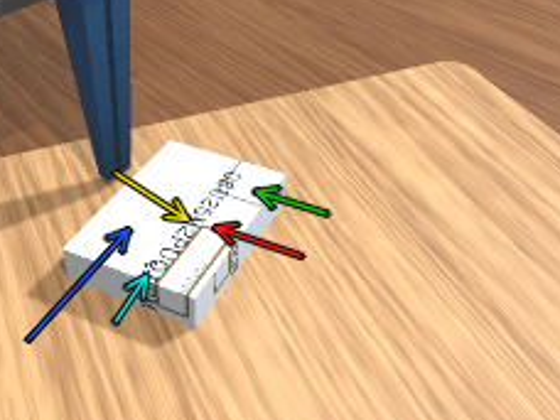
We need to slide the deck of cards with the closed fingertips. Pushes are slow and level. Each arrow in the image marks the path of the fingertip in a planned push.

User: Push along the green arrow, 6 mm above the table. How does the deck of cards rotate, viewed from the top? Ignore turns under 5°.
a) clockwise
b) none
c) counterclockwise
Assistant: c
